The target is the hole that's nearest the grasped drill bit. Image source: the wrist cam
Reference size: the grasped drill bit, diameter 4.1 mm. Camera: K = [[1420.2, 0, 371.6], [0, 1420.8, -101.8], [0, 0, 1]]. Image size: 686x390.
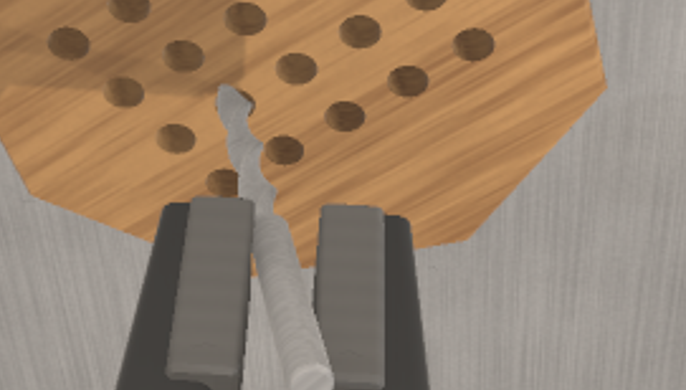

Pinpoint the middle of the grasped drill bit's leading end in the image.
(231,96)
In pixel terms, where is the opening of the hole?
(234,104)
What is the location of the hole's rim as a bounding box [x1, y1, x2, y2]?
[214, 89, 255, 120]
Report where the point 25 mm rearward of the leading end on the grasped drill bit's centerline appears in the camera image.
(260,201)
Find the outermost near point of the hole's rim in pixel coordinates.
(236,89)
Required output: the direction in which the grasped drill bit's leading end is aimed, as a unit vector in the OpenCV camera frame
[-0.21, -0.30, 0.93]
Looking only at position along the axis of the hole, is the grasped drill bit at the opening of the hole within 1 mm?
yes
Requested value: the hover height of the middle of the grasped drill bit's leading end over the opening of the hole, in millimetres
0
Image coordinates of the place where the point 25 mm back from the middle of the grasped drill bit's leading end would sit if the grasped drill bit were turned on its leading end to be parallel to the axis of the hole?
(211,258)
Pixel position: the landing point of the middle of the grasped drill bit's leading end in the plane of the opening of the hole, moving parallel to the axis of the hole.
(232,93)
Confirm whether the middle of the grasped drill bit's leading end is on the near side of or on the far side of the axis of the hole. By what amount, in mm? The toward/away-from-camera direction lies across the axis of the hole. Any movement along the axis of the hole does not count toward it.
2 mm to the near side
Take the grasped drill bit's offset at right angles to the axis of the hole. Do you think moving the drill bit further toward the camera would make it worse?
Yes
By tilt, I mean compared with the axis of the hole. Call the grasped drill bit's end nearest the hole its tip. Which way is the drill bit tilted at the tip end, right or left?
Left
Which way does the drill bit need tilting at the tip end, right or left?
Right
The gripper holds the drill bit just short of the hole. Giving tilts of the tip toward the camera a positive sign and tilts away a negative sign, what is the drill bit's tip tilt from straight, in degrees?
-17.7°
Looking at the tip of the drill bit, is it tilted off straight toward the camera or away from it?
Away
